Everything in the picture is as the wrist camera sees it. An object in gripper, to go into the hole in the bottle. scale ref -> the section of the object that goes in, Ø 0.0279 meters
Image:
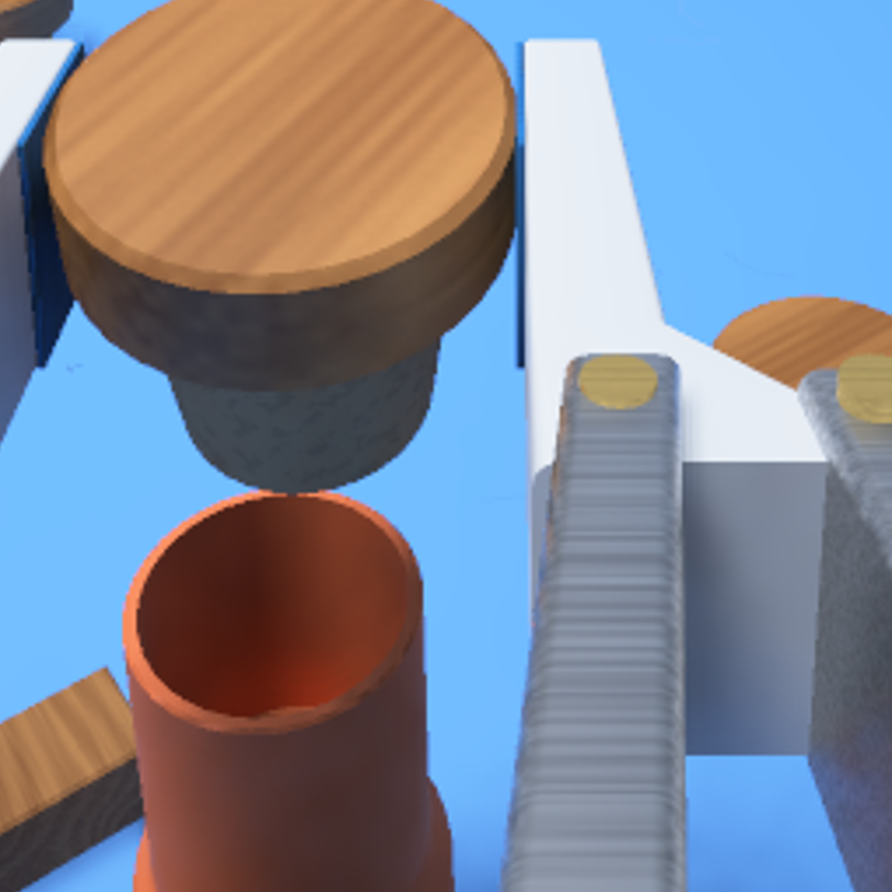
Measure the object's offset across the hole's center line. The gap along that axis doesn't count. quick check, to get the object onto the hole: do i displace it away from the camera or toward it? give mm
away from the camera, 6.2 mm
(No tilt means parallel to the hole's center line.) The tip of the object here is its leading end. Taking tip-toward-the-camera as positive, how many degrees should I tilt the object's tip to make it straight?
8.2 degrees
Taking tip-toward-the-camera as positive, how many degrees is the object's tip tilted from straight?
-8.2 degrees
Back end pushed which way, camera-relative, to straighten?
Away from the camera.
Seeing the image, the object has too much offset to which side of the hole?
The right
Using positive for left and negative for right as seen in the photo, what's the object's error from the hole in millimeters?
-4.8 mm
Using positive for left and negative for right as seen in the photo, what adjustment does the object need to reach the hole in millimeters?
+4.8 mm
